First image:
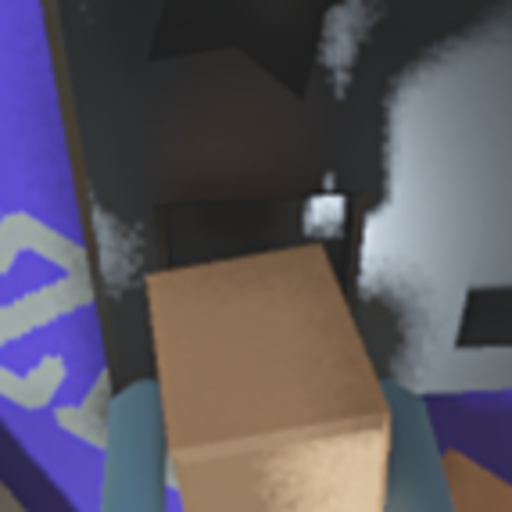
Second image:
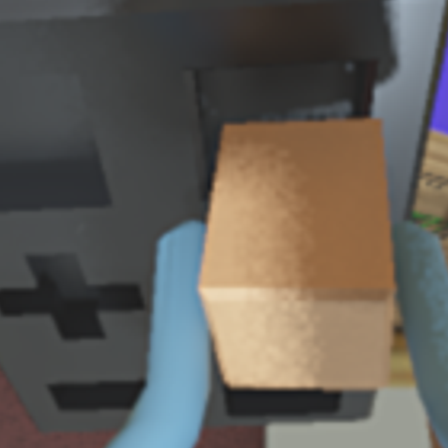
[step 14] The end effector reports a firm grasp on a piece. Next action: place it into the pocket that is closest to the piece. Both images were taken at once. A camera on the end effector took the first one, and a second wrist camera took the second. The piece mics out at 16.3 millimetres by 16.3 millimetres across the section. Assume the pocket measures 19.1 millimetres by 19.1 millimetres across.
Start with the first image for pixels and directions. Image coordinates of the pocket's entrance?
[260, 284]

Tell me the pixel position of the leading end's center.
[240, 320]

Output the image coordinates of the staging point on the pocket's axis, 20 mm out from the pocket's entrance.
[277, 424]

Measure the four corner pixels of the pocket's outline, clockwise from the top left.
[163, 212], [358, 201], [343, 346], [177, 354]

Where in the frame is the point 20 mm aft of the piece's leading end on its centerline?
[280, 477]

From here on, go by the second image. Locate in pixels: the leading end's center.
[306, 172]

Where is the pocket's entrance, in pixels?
[280, 136]

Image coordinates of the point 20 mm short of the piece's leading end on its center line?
[301, 321]

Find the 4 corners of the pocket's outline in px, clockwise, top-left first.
[193, 76], [368, 66], [355, 187], [207, 195]

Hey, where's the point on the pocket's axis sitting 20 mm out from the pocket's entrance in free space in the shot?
[293, 271]

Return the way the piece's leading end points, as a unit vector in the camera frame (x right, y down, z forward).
[0.10, -0.73, 0.67]

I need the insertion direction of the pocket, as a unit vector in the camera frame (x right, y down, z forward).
[-0.01, -0.74, 0.67]

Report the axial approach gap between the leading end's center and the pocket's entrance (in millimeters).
6.0 mm

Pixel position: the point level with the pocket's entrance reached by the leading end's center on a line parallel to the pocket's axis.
[301, 137]

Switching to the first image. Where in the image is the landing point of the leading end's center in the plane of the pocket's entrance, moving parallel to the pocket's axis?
[236, 283]

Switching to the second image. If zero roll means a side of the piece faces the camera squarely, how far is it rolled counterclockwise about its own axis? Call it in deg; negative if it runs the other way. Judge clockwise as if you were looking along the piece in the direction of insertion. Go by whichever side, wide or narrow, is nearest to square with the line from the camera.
+5

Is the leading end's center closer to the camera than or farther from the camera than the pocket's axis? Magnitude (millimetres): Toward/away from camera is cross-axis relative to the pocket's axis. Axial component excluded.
Farther, 0.4 mm

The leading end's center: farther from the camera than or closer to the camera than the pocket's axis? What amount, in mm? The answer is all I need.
Farther, 0.4 mm

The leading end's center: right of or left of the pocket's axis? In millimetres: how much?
Right, 2.4 mm

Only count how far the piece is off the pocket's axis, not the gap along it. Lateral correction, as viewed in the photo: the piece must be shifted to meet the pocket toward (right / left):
Left

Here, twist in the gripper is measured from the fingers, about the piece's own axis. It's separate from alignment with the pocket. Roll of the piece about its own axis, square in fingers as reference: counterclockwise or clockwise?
Counterclockwise

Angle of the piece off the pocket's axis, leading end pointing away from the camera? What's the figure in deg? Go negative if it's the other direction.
+1

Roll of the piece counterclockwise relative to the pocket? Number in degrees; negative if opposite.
+4
